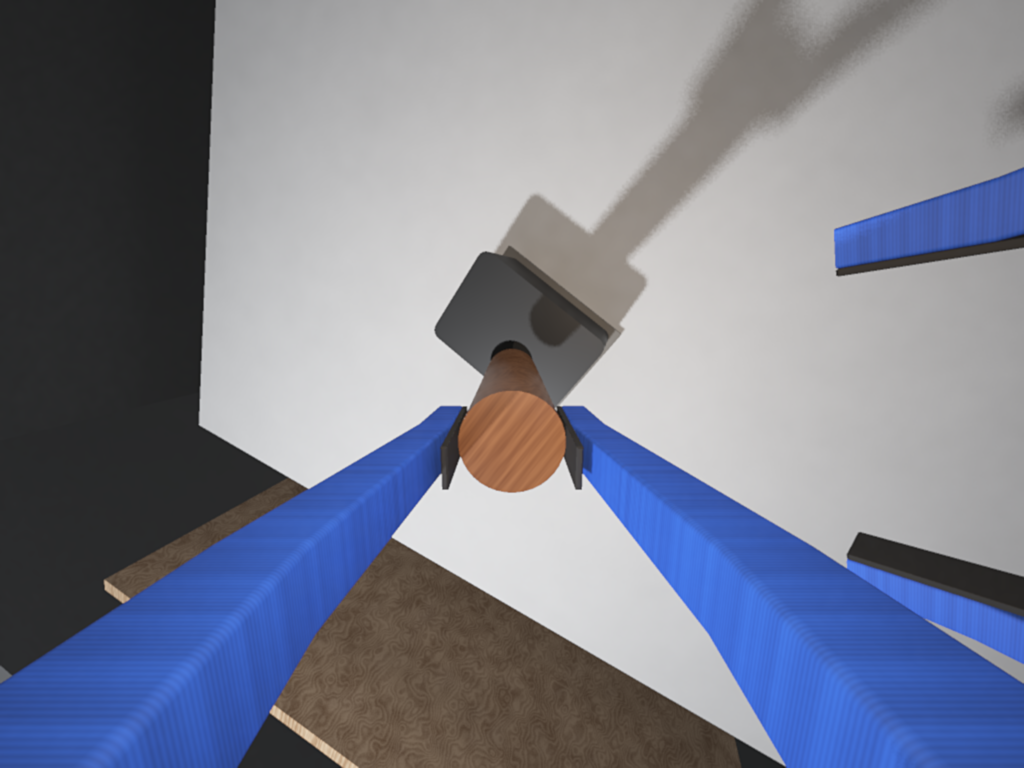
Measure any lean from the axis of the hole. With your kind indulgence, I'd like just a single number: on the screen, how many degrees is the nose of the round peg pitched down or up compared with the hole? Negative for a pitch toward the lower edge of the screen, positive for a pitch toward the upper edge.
-4°
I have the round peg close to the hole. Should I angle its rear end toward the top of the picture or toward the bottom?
Bottom
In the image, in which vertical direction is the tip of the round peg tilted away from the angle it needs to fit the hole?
Down
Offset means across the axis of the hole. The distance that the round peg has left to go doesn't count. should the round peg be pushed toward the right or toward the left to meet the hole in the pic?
toward the left
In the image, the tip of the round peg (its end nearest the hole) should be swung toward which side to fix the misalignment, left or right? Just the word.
right
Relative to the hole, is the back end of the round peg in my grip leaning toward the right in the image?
Yes
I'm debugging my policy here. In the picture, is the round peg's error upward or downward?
Upward
